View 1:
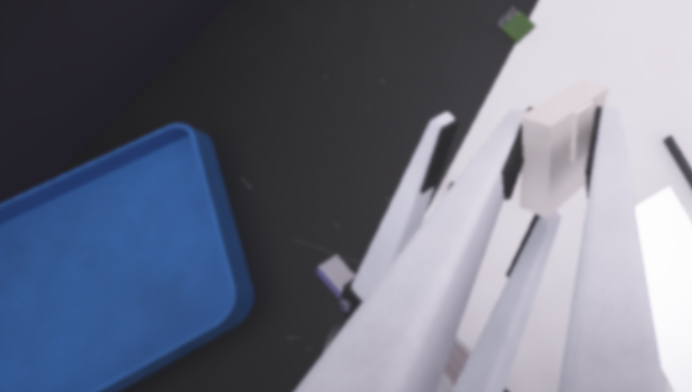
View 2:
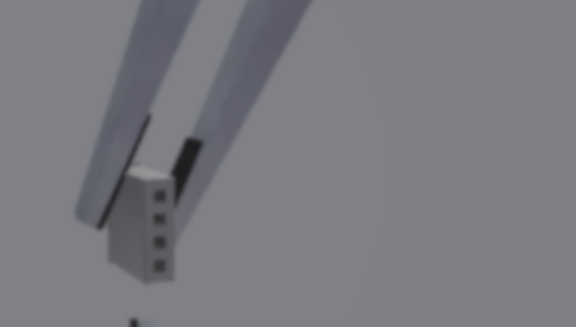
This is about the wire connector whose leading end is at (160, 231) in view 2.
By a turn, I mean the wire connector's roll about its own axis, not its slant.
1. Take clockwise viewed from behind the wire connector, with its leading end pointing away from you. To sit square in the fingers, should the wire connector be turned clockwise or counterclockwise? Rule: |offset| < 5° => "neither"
Counterclockwise
